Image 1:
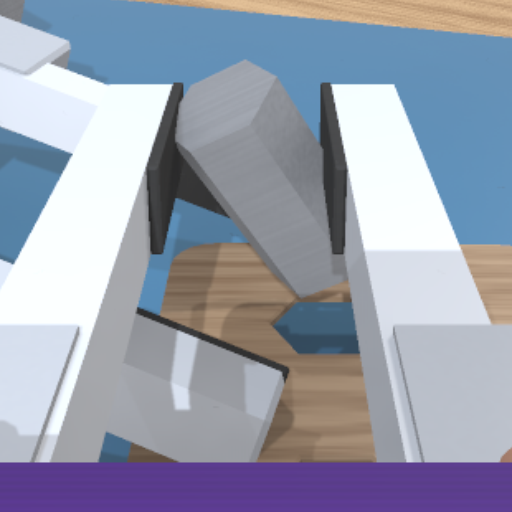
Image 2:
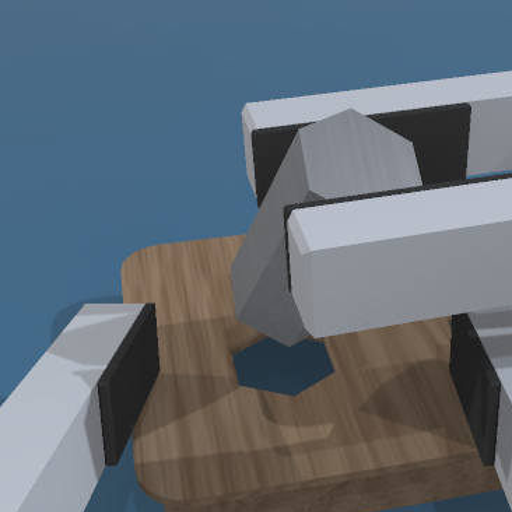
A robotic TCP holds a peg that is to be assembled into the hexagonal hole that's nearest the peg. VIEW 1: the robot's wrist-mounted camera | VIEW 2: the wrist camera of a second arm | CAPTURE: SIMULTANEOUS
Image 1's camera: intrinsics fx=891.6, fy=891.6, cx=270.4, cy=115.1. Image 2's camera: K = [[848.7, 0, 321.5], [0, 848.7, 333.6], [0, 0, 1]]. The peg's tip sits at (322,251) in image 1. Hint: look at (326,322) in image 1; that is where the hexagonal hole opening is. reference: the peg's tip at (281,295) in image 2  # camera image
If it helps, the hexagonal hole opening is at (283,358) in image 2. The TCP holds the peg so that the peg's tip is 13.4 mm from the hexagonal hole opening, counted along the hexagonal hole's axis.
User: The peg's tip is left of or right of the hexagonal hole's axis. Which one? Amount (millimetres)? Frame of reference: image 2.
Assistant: 0.2 mm right
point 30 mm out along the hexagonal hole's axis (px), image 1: (330,155)
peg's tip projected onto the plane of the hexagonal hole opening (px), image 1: (320,322)
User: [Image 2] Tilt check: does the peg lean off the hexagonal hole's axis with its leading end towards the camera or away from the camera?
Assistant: away
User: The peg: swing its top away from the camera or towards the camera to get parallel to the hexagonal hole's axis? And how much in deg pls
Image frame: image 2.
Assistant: 26° away
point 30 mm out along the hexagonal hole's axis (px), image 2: (276,196)
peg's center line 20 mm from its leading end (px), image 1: (263,166)
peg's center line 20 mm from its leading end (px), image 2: (326,223)
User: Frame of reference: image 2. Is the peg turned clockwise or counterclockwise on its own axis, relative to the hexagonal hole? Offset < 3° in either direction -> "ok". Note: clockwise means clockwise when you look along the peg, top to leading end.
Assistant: ok
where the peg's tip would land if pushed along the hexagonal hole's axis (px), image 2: (284,362)
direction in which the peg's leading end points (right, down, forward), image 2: [-0.34, 0.45, 0.83]
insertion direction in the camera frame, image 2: [0.01, 0.80, 0.60]
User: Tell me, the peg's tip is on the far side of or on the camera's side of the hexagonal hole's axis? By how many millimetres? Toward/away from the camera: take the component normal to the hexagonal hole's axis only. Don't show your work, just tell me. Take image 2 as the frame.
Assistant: 1.0 mm to the camera's side
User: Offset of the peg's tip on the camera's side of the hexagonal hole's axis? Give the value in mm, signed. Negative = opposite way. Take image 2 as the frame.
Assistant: 1.0
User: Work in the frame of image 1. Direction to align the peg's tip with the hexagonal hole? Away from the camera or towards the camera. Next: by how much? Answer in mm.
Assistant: 0.1 mm away
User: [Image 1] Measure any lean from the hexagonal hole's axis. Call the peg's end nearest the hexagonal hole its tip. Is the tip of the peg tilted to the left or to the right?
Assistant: The tip is tilted to the right.
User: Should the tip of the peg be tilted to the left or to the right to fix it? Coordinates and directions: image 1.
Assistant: The tip should be tilted to the left.
